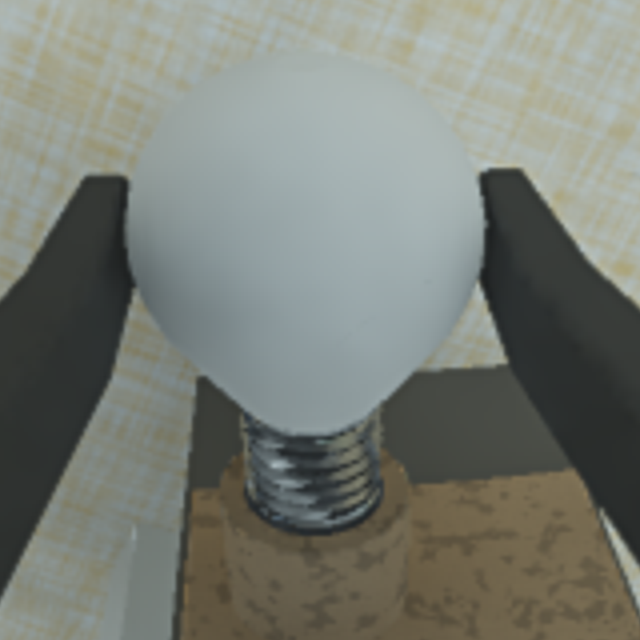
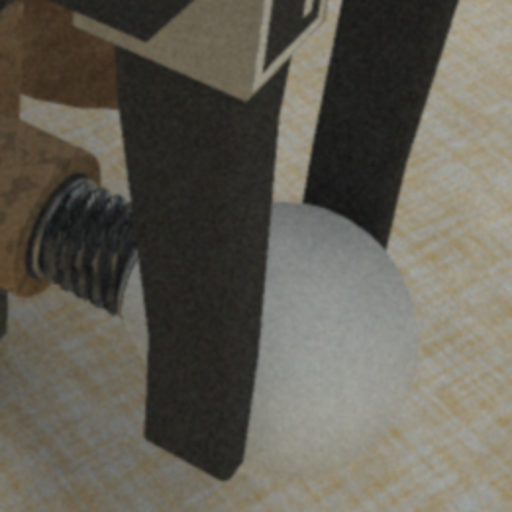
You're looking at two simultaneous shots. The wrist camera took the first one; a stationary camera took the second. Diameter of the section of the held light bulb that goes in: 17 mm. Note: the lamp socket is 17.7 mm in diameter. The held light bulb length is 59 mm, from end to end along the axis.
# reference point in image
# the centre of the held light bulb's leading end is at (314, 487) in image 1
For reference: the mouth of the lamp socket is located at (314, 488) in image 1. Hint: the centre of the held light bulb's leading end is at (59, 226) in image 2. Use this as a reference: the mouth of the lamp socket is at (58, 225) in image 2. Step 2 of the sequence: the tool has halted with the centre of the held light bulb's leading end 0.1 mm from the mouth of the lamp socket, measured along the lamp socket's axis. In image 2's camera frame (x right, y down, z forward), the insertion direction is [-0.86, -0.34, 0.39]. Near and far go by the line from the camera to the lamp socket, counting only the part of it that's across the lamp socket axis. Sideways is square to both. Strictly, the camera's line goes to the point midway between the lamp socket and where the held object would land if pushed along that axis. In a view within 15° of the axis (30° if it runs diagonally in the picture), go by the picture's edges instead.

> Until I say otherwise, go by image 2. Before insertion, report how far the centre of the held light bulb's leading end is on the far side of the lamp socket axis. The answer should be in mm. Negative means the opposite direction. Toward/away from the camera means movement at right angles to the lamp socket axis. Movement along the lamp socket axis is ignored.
0.0
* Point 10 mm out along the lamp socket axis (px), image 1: (311, 431)
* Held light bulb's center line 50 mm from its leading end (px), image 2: (349, 371)
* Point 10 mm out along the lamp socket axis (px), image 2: (113, 252)
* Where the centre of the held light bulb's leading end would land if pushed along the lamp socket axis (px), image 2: (58, 225)
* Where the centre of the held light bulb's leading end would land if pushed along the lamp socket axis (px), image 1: (314, 488)
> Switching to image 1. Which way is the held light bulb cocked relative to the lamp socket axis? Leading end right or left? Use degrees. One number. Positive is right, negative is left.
0
